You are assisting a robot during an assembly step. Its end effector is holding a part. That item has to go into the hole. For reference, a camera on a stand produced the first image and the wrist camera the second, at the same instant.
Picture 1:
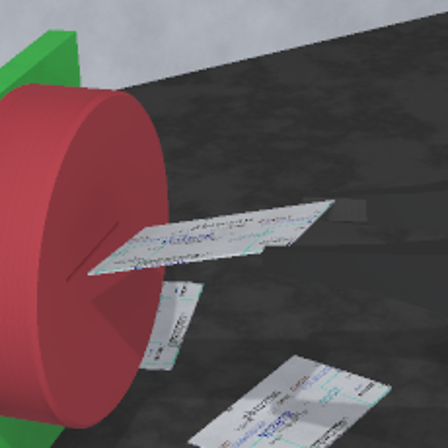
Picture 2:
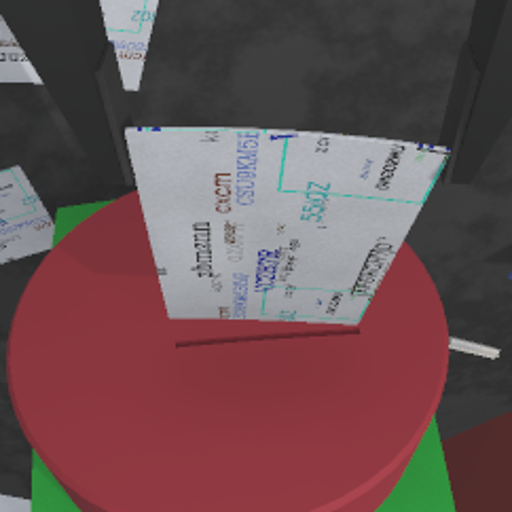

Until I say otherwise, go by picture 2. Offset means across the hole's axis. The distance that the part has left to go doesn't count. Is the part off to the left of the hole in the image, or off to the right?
It's off to the left.

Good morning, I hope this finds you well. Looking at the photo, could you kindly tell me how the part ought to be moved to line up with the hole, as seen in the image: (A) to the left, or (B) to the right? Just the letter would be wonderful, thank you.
B

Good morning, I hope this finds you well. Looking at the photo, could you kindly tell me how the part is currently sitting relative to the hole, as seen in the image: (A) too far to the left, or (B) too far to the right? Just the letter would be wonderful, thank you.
A

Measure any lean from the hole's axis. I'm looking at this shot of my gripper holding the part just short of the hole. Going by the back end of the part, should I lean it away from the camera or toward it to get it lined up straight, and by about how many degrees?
Away from the camera, 15°

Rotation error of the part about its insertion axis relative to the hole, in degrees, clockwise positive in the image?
+6

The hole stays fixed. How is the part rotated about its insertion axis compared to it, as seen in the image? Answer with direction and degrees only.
clockwise 6 degrees

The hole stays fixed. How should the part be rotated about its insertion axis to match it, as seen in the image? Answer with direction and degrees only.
counterclockwise 6 degrees

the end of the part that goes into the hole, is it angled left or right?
left

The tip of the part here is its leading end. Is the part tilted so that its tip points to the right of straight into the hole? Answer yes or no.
no
